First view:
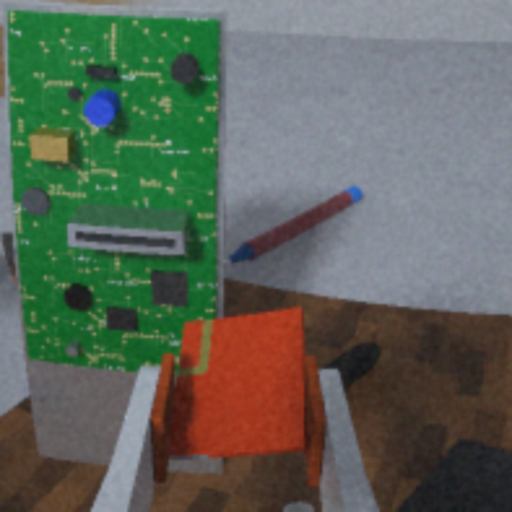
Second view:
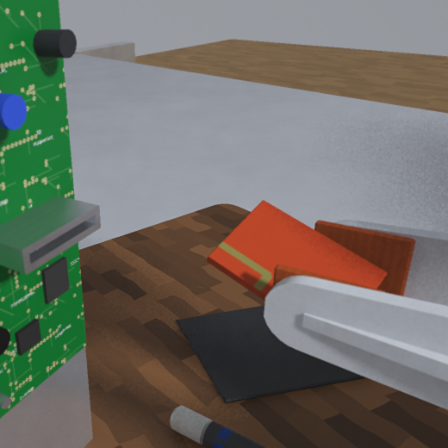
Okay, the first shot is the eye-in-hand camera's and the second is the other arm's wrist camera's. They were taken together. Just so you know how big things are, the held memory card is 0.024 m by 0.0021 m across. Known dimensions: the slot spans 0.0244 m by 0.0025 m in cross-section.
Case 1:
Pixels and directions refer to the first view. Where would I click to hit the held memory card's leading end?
[243, 317]

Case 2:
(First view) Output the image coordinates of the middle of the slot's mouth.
[124, 240]

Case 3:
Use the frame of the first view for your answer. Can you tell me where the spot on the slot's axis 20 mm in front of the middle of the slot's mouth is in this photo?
[109, 277]

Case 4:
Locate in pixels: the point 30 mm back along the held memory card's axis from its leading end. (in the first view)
[236, 445]

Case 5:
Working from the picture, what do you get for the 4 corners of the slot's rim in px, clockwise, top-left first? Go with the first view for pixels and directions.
[75, 231], [175, 238], [175, 247], [75, 240]

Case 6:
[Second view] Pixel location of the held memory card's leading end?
[235, 229]

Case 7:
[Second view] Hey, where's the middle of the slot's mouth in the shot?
[64, 237]

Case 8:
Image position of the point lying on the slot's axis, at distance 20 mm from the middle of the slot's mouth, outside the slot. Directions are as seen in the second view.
[135, 259]

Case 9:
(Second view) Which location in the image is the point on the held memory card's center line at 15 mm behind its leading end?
[291, 264]

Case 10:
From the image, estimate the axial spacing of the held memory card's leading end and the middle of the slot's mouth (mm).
30 mm

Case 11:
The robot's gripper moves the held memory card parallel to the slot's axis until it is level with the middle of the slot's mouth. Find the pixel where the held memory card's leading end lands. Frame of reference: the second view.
[131, 205]

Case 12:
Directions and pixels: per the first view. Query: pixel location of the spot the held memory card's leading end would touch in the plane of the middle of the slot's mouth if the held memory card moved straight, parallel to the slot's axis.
[244, 254]

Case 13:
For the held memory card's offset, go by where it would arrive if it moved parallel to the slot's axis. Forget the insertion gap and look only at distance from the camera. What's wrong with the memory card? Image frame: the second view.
Too far from the camera.

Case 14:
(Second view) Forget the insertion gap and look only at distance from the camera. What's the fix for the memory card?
Move it toward the camera.

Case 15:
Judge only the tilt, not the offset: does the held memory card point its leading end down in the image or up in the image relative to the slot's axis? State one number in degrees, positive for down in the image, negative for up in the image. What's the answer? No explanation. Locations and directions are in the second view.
-19

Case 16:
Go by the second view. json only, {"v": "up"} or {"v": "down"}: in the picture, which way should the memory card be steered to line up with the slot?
{"v": "down"}

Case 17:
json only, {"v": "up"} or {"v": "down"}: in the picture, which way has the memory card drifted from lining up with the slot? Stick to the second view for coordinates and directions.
{"v": "up"}

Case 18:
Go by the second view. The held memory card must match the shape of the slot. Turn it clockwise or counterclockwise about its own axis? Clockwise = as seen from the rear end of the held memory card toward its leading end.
Clockwise

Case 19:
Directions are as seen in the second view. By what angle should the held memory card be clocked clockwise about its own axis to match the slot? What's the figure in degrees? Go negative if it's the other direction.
17

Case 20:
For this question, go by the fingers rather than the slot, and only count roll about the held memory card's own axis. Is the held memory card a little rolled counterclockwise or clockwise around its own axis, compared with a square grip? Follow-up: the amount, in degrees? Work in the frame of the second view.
Counterclockwise, 17°

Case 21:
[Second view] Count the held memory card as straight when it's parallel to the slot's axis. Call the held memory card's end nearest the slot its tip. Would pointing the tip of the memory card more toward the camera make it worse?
Yes

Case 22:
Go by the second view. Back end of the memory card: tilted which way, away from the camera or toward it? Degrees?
Away from the camera, 10°

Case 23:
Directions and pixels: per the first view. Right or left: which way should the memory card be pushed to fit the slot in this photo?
It should be pushed to the left.
